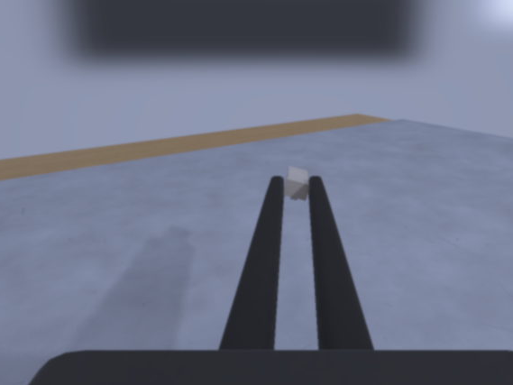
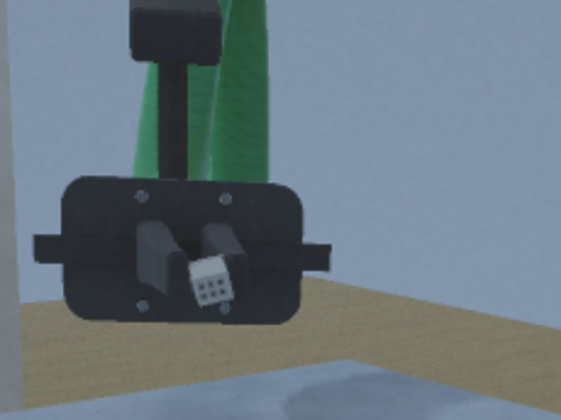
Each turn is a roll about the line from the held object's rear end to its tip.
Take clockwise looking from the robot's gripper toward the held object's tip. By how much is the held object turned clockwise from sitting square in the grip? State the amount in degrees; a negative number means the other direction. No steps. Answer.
+14.8

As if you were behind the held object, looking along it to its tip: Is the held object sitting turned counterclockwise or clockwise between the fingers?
clockwise
